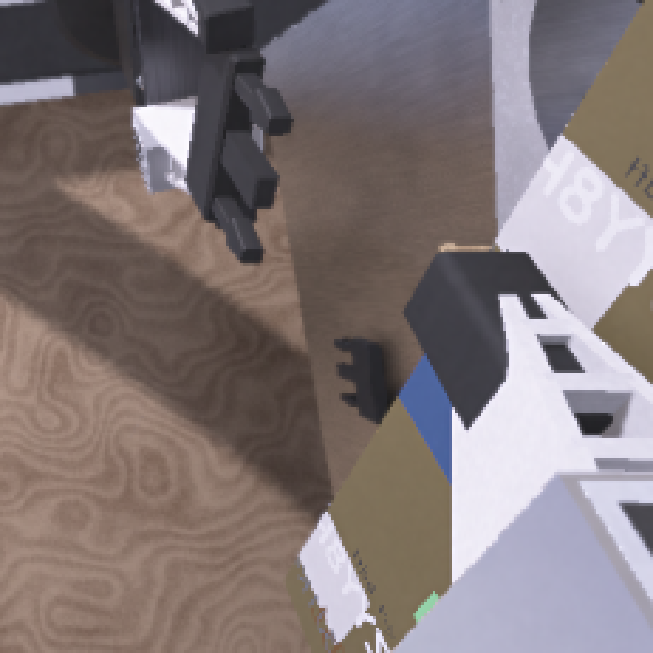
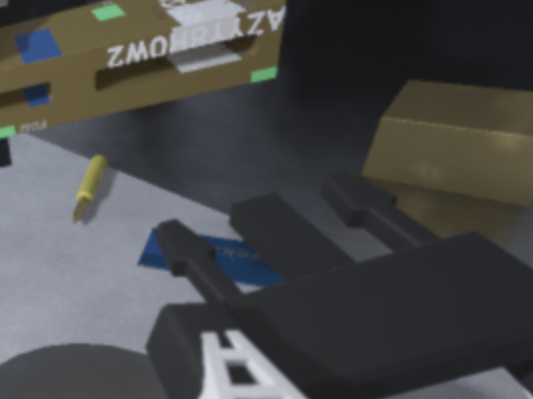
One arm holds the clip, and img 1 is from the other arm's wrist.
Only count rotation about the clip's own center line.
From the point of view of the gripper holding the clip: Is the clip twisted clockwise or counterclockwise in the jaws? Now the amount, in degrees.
counterclockwise, 13°
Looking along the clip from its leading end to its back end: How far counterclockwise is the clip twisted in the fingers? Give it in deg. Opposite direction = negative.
-13
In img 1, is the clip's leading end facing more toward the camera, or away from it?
toward
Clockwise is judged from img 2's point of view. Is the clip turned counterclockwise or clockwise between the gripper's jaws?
counterclockwise
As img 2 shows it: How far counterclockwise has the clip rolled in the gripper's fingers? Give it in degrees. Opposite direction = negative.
13
